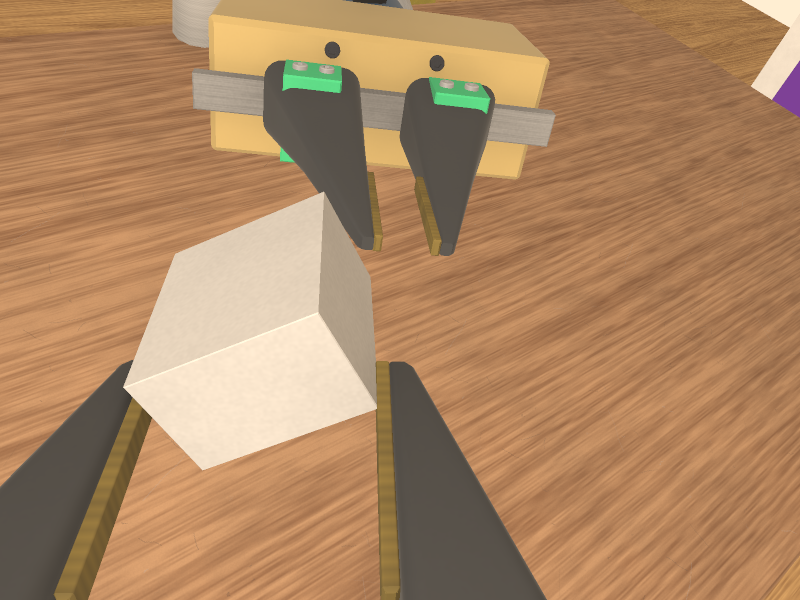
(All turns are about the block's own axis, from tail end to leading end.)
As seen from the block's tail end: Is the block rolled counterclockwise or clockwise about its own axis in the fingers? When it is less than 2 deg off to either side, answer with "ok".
Counterclockwise
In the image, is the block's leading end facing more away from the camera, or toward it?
Away
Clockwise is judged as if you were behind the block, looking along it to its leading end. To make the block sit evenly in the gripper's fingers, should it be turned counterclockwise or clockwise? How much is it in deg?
Clockwise, 26 deg
